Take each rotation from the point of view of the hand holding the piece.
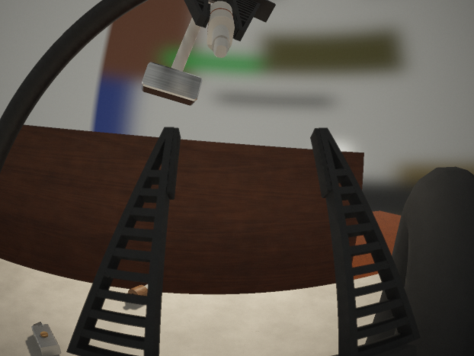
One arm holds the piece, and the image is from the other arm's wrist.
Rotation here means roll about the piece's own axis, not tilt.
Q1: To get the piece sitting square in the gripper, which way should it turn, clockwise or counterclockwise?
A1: counterclockwise

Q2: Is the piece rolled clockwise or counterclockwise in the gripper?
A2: clockwise
